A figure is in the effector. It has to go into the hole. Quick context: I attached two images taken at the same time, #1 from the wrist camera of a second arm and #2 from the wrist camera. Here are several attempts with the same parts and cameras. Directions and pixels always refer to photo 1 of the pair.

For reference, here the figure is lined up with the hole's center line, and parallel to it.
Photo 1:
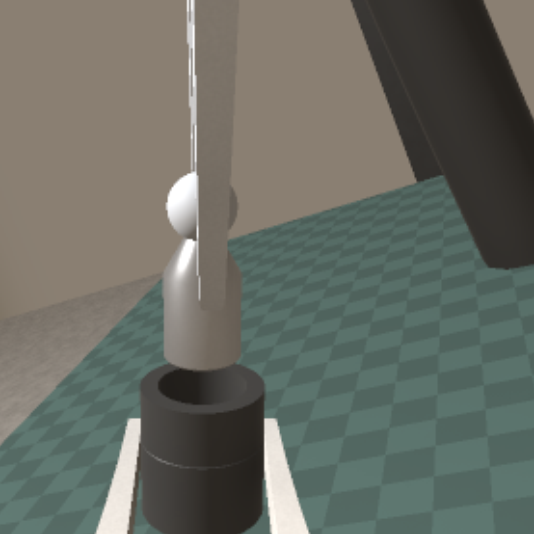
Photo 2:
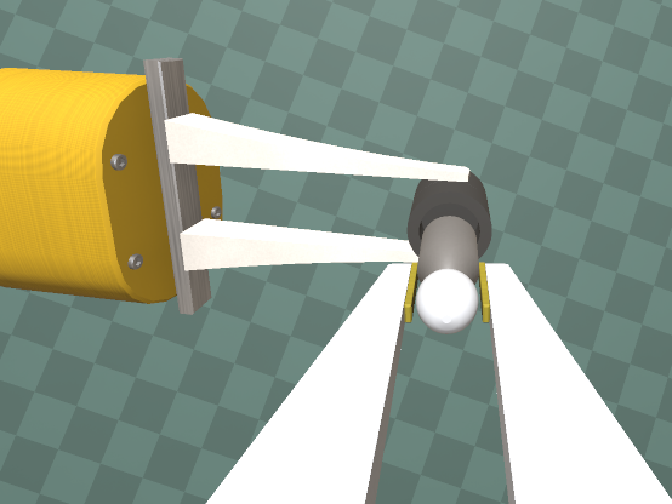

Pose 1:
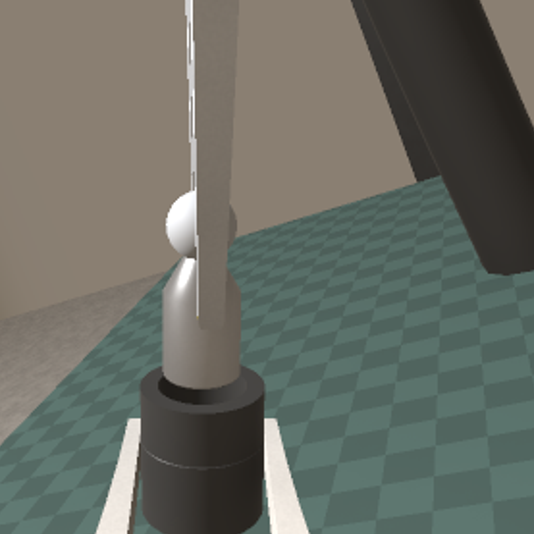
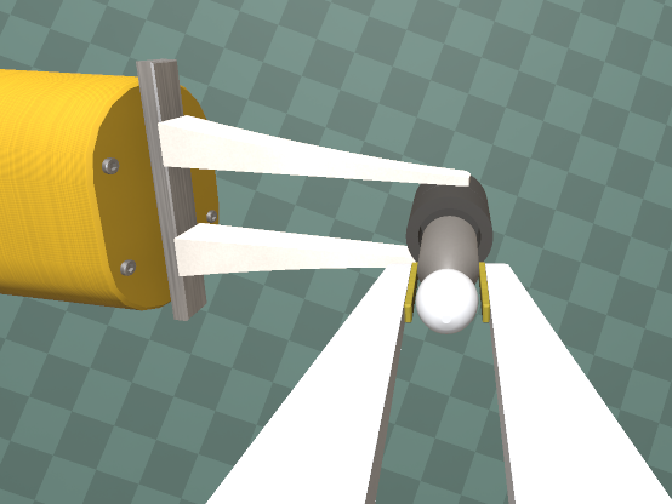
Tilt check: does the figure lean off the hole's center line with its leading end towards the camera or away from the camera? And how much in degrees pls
0°
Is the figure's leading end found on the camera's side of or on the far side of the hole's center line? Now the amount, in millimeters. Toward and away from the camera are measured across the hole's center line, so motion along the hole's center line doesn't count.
0 mm
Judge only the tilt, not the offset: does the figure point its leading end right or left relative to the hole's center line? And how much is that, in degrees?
0°
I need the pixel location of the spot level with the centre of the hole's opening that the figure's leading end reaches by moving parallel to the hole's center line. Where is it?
(201, 384)

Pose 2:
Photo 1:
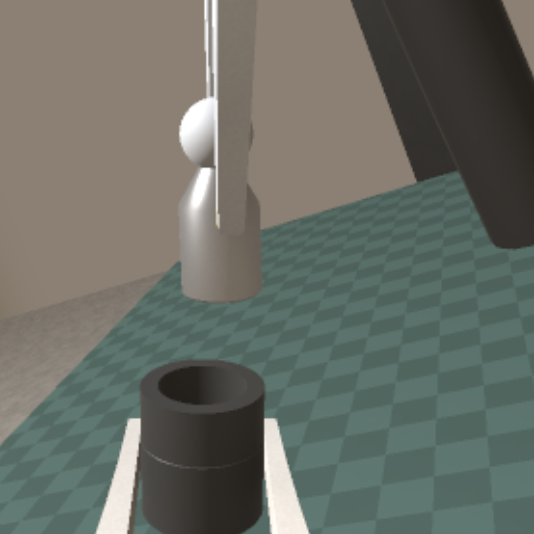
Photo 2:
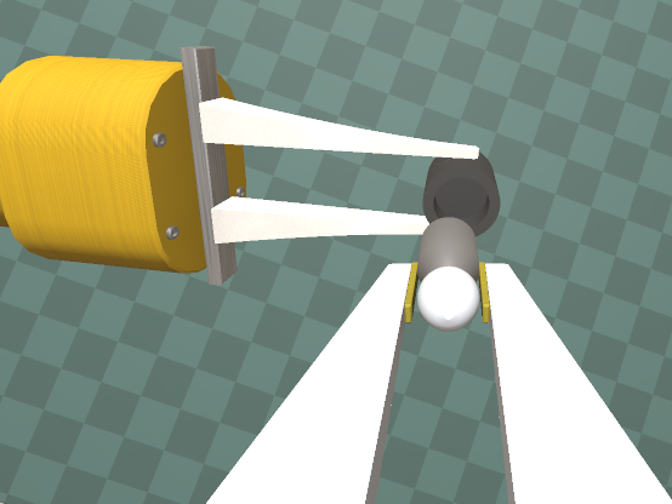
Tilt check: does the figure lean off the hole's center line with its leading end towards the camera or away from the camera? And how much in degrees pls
towards, 1°
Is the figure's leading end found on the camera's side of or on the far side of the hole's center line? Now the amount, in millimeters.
camera's side, 4 mm
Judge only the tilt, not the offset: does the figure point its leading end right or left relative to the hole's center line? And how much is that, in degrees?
right, 2°
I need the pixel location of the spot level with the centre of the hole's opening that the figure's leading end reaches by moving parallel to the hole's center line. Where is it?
(221, 392)

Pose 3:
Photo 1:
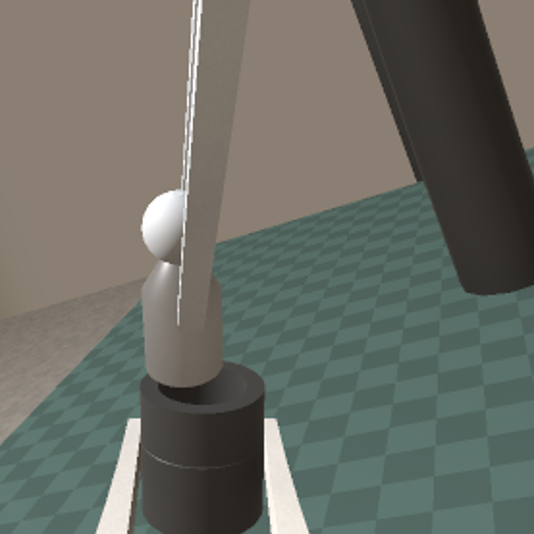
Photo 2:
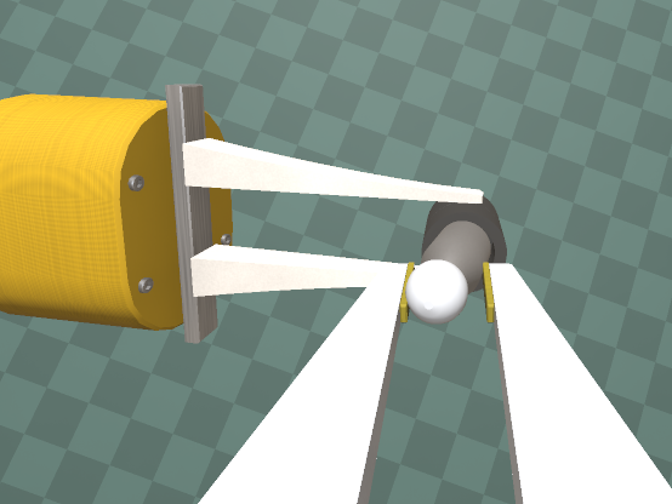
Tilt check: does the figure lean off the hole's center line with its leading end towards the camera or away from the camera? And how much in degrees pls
away, 12°
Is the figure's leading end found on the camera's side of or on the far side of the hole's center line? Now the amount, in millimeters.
0 mm
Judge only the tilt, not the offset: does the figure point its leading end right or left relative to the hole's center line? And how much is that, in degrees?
right, 2°
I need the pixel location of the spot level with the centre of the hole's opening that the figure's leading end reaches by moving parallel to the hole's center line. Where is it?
(184, 384)

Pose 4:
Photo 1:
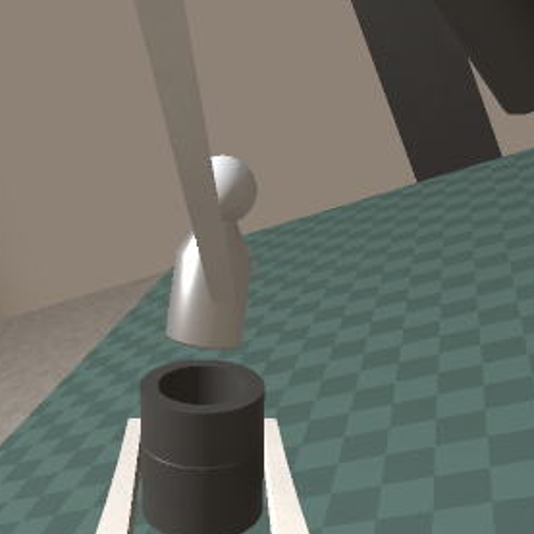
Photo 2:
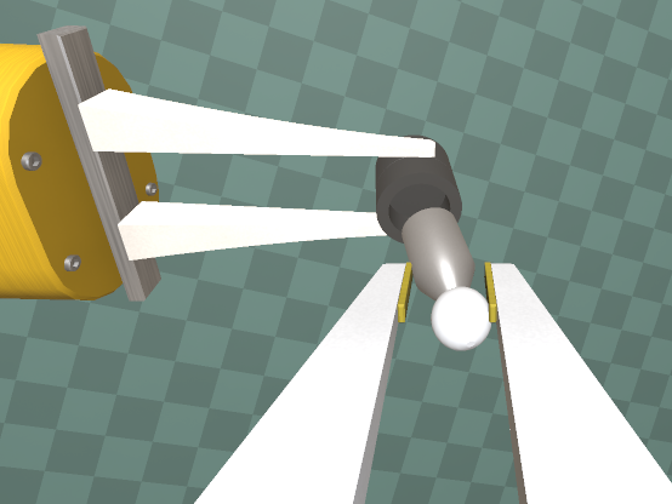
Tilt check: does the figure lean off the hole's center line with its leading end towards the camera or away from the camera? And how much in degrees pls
towards, 8°
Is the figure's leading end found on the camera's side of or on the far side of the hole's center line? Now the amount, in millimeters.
far side, 2 mm
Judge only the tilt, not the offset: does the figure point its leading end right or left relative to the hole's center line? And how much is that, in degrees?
left, 7°
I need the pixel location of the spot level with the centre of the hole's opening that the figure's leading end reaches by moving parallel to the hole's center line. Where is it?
(203, 380)

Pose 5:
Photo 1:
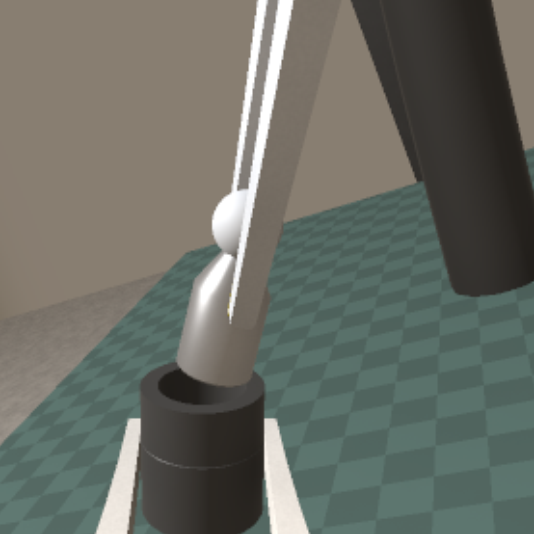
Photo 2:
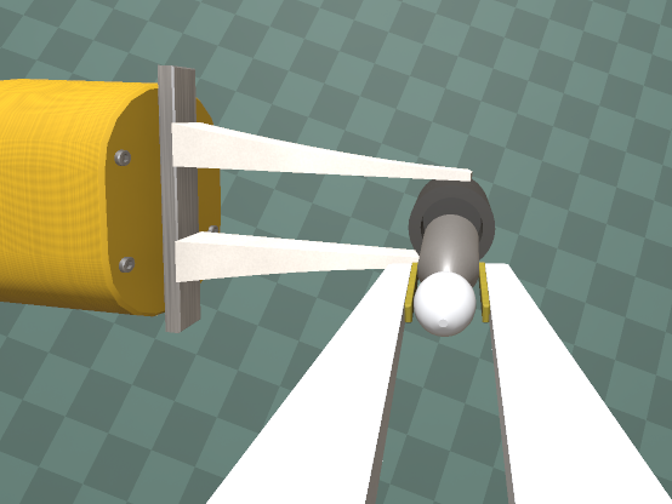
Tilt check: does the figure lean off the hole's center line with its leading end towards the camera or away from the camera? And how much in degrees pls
away, 1°
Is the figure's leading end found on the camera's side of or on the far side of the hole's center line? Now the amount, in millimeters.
0 mm
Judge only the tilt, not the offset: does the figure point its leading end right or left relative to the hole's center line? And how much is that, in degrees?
left, 12°
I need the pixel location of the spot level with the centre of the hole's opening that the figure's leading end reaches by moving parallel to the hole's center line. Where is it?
(213, 384)
